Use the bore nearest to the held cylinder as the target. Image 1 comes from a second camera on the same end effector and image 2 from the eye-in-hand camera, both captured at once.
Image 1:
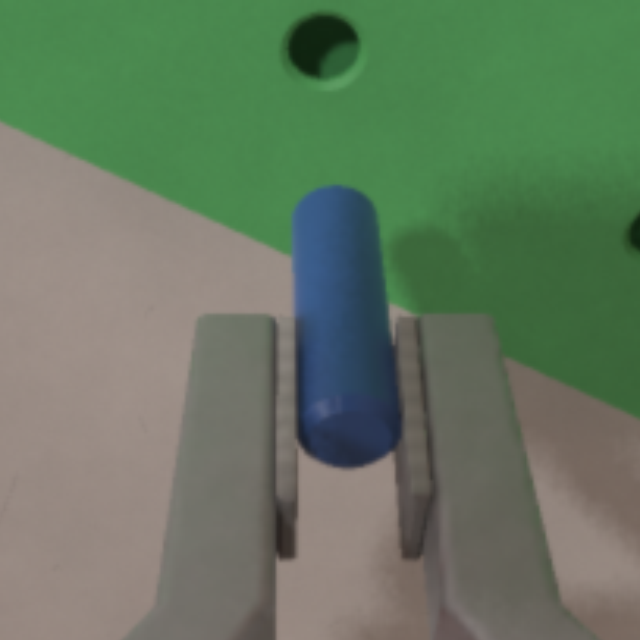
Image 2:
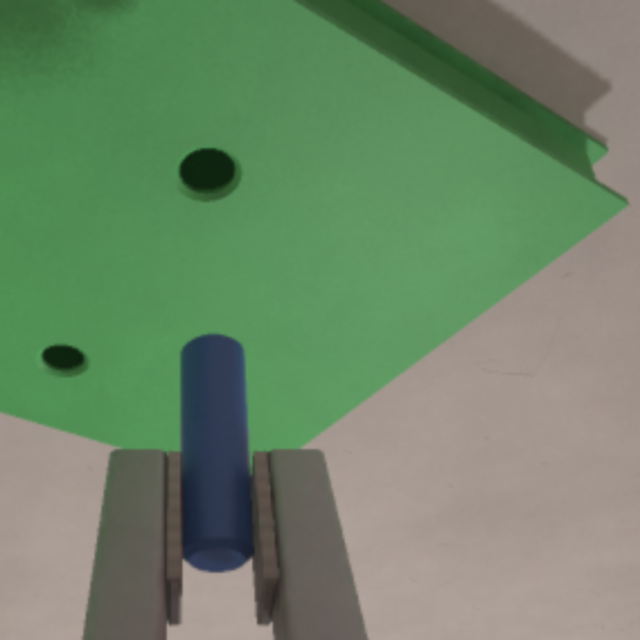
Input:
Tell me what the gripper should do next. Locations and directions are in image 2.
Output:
It's lined up and straight, so slide it straight in.
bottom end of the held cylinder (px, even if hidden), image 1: (334, 216)
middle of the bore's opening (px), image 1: (324, 52)
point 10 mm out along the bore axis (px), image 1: (326, 91)
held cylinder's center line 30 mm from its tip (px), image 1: (348, 414)
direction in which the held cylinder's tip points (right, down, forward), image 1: [-0.01, -0.66, 0.75]
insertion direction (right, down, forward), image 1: [0.00, -0.66, 0.75]
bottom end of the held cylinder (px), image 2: (212, 349)
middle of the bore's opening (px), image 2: (207, 174)
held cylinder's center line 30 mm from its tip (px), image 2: (216, 538)
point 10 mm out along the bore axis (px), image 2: (208, 218)
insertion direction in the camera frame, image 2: [0.00, -0.86, 0.50]
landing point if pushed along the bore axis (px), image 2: (206, 175)
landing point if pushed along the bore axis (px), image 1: (324, 51)
